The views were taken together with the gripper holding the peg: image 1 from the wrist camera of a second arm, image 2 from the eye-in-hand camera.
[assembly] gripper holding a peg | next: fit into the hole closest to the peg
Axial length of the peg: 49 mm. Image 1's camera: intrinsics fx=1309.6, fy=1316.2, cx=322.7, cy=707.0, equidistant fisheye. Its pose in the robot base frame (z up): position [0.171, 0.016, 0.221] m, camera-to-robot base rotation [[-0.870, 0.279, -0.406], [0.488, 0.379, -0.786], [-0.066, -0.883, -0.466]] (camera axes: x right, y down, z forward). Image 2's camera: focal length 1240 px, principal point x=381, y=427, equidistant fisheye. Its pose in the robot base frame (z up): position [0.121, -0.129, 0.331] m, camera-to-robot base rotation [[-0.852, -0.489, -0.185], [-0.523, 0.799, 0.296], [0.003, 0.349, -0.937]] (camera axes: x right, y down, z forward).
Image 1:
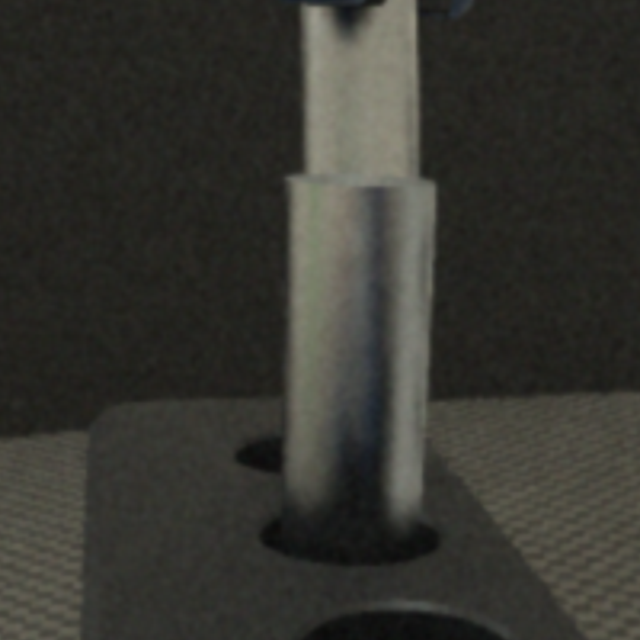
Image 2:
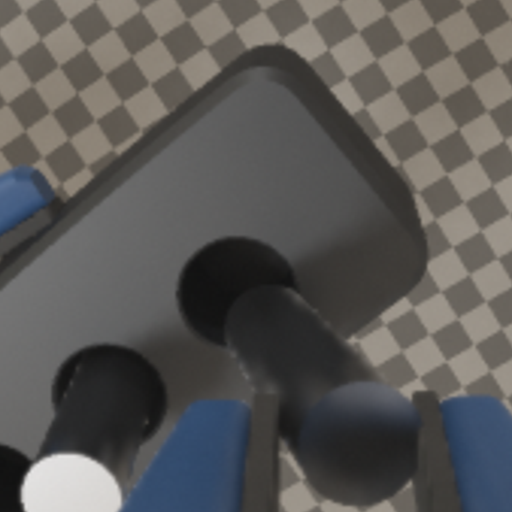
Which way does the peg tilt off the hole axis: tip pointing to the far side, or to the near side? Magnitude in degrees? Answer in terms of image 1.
14° to the near side
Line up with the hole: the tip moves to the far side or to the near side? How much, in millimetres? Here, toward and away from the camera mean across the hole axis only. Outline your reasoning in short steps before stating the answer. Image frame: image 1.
Image 1: tip at x=362, y=421, hole at x=310, y=452
Image 2: tip at x=269, y=328, hole at x=237, y=295
Let g be the gap along the axis, d the offset away from image 1's camera, and s the offset to the right in image 1
s ≈ 4.8 mm
In image 1 it looks 3.0 mm out along the axis: 0.96 g + 0.28 d - 0.01 s = 3.0
In image 2 it looks 4.5 mm across the axis (right is positive): 0.76 d + 0.65 s = 4.5
Solving: g = 2.6 mm, d = 1.8 mm
Final answer: 1.8 mm to the near side
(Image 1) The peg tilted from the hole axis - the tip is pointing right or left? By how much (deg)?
2° right
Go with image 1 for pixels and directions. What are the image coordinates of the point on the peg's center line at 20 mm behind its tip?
x=360, y=209
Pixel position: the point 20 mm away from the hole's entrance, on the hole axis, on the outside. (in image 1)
x=314, y=238
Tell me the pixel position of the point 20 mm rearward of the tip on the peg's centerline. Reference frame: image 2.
x=298, y=366
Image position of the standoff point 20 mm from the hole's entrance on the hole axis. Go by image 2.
x=226, y=355
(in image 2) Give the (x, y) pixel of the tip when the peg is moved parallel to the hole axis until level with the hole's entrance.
x=269, y=321
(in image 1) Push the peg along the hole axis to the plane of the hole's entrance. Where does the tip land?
x=361, y=448
